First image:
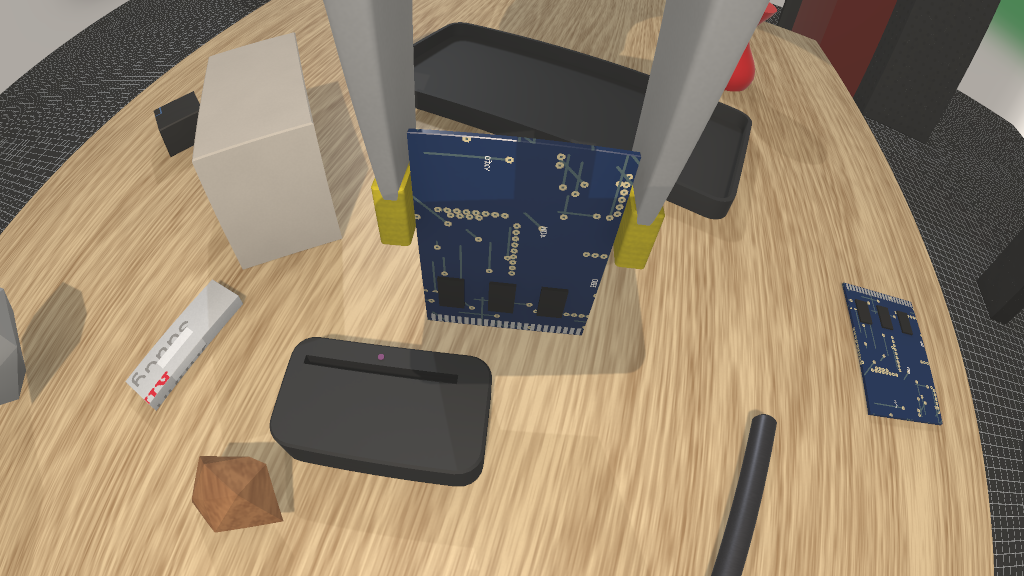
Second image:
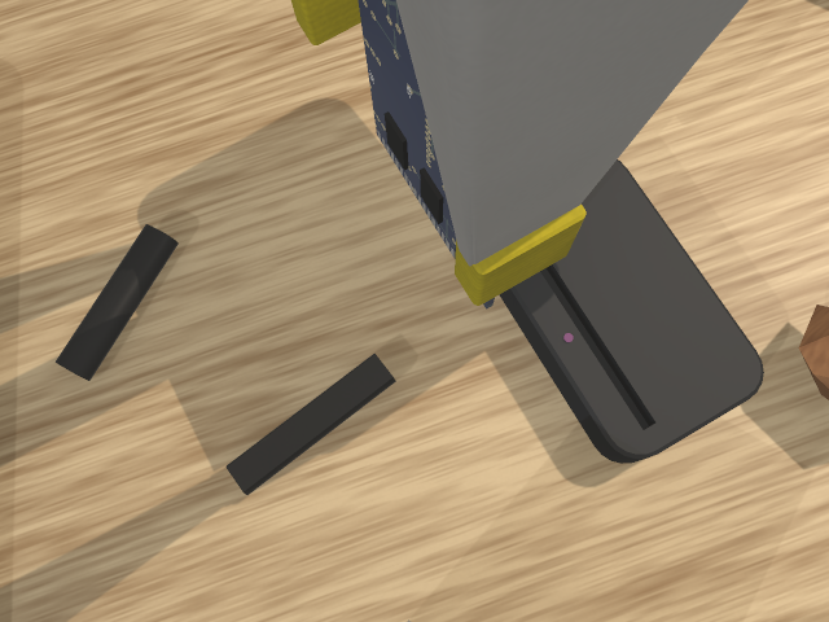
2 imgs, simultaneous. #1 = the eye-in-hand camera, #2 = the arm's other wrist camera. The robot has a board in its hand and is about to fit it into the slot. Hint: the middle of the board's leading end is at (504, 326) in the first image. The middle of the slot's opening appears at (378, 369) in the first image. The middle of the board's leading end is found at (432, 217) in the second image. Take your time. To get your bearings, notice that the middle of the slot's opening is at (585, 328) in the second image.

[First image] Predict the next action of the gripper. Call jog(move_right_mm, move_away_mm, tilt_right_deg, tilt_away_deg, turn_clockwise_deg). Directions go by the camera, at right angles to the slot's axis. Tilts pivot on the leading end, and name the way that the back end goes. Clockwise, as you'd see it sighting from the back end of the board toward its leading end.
jog(-39.9, -7.1, 0, 1, 0)
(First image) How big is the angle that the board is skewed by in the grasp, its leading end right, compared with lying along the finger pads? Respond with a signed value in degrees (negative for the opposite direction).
0
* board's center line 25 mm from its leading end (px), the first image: (510, 275)
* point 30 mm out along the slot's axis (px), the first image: (359, 313)
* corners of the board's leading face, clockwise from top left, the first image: (429, 316), (580, 331), (580, 335), (429, 320)
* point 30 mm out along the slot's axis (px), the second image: (614, 289)
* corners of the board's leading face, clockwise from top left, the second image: (377, 136), (383, 133), (491, 304), (485, 307)
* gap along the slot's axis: 5.9 mm
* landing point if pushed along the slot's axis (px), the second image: (433, 227)
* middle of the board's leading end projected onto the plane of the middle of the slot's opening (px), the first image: (503, 336)
